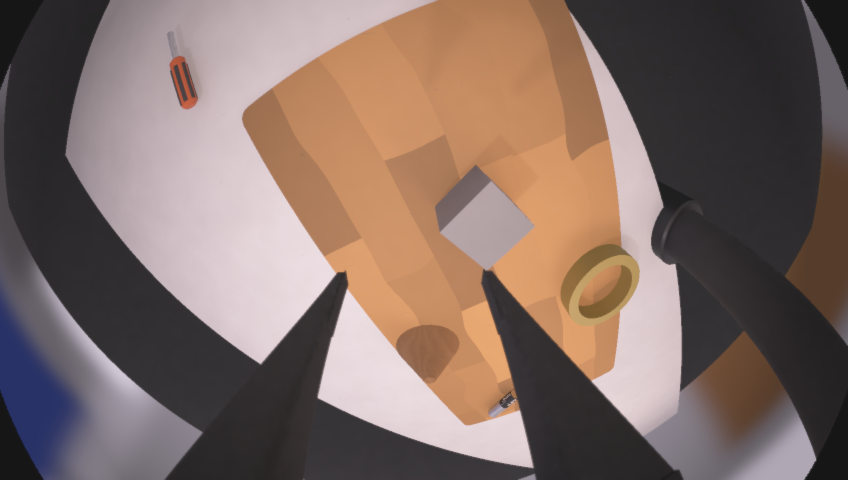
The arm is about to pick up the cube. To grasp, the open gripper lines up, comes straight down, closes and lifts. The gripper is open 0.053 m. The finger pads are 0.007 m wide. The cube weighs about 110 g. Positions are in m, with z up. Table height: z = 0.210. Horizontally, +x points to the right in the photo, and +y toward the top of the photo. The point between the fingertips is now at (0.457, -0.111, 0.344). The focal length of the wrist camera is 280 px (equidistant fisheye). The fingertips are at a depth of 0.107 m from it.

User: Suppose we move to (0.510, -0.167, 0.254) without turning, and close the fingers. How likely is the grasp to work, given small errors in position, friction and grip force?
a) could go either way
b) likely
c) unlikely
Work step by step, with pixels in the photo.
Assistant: Open fingertips: (449, 267) and (514, 266)
Their height above the table: 0.044 m
Way in: clear.
The fingers overlap it by 0.006 m from their tips.
They only catch its edge, so the first finger pushes it aside.
Answer: c
